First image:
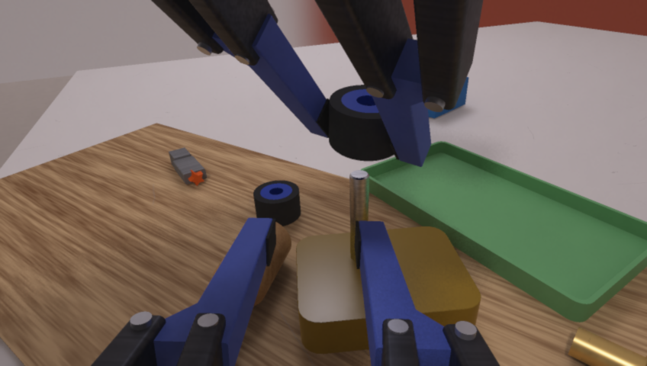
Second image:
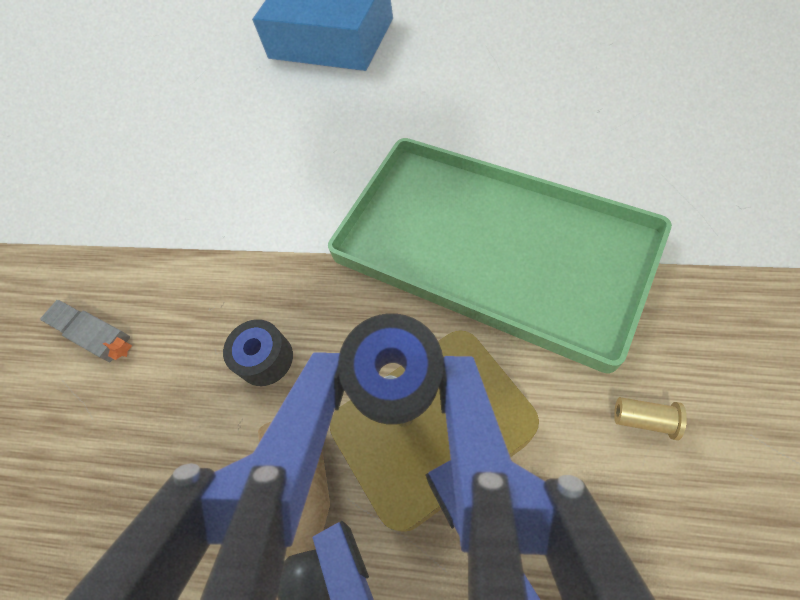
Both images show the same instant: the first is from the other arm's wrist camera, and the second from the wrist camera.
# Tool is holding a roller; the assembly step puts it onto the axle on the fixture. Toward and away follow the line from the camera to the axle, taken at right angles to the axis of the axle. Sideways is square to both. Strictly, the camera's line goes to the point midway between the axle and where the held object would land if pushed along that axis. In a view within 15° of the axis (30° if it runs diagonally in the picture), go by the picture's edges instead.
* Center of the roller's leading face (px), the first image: (365, 141)
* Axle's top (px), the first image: (359, 173)
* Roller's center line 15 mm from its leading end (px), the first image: (367, 109)
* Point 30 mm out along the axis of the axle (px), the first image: (359, 108)
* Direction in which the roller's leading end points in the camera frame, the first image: [-0.01, 0.80, 0.60]
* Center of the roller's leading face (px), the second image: (392, 377)
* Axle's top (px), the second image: (389, 386)
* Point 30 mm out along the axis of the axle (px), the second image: (375, 357)
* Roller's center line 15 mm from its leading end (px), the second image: (391, 366)
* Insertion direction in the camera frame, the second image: [0.11, 0.44, 0.89]
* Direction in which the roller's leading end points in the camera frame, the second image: [0.00, 0.35, 0.94]
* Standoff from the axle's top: 16.7 mm
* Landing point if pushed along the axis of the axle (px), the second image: (399, 391)
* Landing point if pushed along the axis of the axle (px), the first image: (364, 177)
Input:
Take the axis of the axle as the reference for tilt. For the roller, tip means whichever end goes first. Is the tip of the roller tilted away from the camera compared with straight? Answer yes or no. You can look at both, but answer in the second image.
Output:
yes
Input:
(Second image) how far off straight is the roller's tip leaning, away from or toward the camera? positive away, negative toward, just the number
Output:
+8°
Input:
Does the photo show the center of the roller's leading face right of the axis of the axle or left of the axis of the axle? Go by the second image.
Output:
Right
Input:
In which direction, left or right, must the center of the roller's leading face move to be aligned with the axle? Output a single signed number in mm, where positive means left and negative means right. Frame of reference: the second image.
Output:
2.3
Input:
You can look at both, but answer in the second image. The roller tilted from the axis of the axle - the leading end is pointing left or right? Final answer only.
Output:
Left
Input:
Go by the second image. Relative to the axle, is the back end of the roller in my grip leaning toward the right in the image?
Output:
Yes
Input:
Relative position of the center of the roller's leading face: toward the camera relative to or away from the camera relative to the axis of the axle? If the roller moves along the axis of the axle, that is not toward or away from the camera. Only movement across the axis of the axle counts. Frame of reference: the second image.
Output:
Toward
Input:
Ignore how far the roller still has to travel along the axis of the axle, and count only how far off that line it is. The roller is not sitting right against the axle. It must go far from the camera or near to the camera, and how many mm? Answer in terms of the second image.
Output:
Far from the camera, by 3.2 mm.
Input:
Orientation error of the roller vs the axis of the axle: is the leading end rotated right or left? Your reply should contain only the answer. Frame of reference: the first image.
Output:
Left
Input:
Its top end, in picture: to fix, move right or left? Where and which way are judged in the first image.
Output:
left
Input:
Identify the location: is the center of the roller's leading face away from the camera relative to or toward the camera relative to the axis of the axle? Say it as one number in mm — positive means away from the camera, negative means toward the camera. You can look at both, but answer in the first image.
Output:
-3.2
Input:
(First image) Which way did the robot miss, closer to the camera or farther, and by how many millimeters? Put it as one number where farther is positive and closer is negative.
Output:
-3.2 mm
